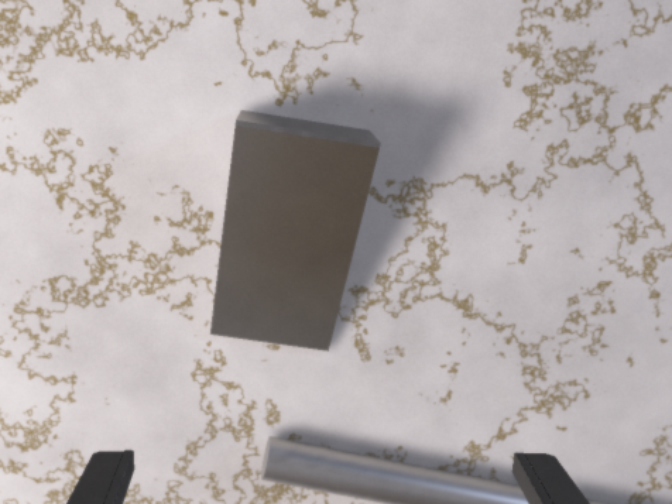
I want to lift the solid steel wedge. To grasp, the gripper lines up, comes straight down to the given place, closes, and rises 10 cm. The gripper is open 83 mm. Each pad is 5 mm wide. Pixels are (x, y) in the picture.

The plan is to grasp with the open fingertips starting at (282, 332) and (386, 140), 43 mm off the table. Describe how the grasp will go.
The fingers miss it, and close on air.
